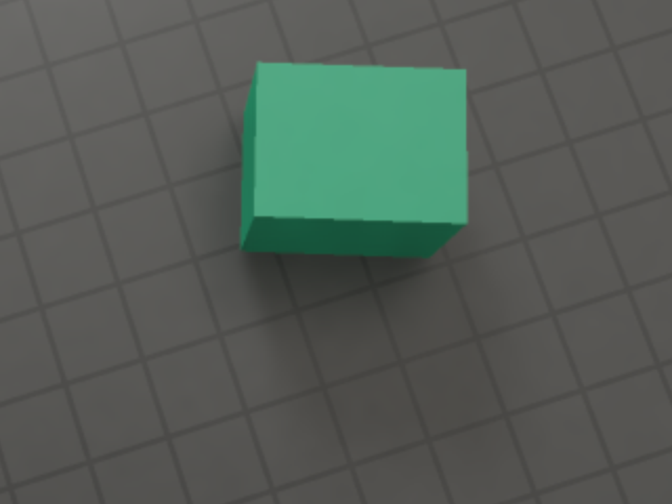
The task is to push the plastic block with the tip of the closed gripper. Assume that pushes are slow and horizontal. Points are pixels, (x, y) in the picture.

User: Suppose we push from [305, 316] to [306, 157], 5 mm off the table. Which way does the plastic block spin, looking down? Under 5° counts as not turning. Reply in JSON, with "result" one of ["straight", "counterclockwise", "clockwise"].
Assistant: {"result": "clockwise"}
